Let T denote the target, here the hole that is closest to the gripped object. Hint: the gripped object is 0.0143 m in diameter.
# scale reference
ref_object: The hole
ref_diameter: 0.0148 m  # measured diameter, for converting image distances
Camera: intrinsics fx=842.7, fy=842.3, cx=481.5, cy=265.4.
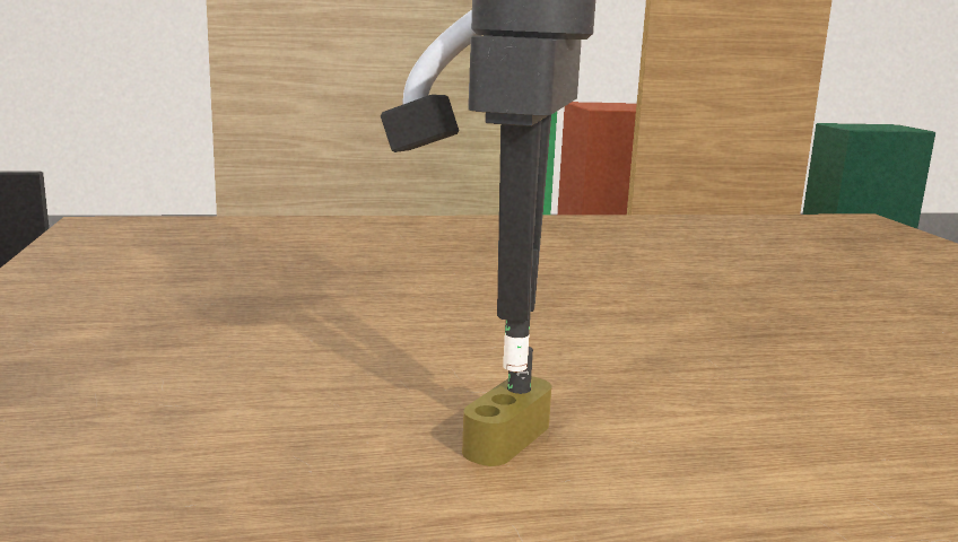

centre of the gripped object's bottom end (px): (515, 367)
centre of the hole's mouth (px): (503, 399)
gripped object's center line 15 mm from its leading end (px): (516, 343)
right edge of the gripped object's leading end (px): (527, 367)
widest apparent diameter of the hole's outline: 25 px
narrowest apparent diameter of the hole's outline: 10 px
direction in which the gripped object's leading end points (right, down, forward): [-0.04, 0.95, 0.32]
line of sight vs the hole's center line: 64.9°
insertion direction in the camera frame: [-0.04, 0.96, 0.28]
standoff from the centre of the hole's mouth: 0.021 m
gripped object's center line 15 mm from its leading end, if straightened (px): (516, 343)
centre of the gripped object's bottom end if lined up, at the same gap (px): (505, 367)
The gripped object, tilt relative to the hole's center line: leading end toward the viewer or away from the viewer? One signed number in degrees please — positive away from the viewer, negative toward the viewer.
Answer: 2.6
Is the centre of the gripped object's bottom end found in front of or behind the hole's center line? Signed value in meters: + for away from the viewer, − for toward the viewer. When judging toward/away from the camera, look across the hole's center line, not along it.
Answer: 0.001
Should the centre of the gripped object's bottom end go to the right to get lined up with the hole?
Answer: no
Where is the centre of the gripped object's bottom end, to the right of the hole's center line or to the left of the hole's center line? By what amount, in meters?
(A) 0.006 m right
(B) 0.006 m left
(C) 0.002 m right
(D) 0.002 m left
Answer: A
